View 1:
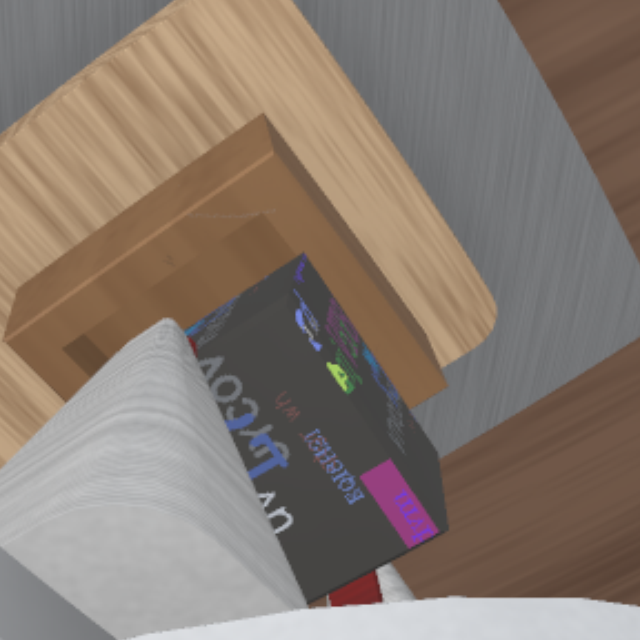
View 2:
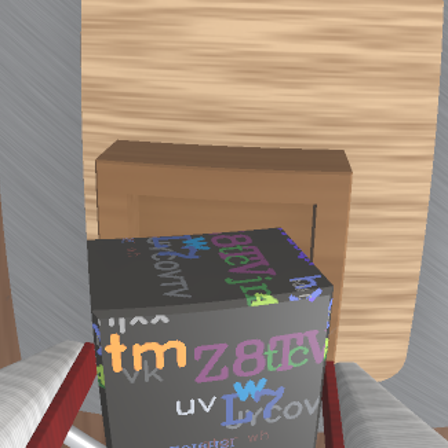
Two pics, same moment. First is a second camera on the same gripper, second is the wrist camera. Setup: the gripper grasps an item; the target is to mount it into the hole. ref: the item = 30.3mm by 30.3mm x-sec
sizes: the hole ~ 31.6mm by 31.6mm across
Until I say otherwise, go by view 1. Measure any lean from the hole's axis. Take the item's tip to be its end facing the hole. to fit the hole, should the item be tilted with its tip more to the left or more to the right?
left
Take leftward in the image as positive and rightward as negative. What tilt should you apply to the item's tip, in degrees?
9.5°
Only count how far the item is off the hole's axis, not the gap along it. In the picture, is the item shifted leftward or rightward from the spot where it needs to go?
It's shifted rightward.
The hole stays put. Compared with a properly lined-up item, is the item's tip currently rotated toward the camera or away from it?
The tip is rotated 17.1° away from the camera.
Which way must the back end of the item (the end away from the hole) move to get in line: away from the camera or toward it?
Away from the camera
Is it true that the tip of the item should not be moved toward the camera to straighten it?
No
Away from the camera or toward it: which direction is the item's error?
Away from the camera.
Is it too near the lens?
No
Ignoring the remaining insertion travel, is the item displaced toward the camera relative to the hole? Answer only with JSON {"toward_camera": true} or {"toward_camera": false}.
{"toward_camera": false}
